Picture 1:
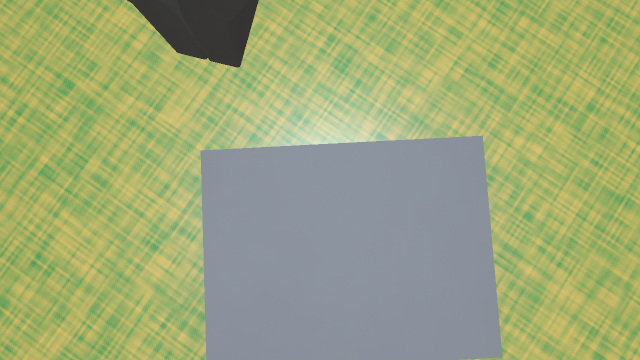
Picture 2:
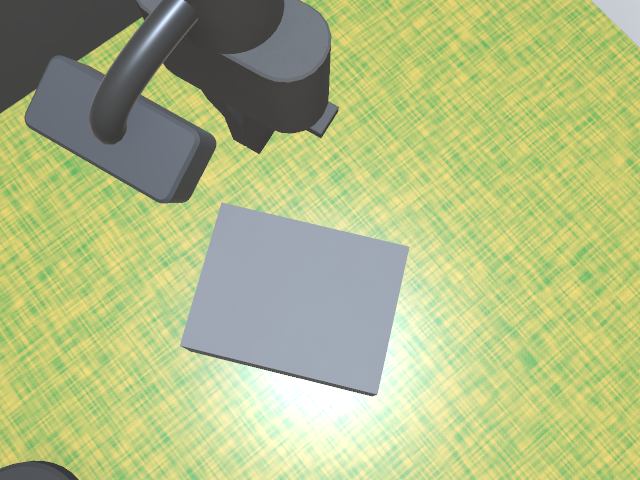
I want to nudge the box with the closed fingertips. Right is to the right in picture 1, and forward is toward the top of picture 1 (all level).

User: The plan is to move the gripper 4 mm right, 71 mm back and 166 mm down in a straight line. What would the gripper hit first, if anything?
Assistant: The box
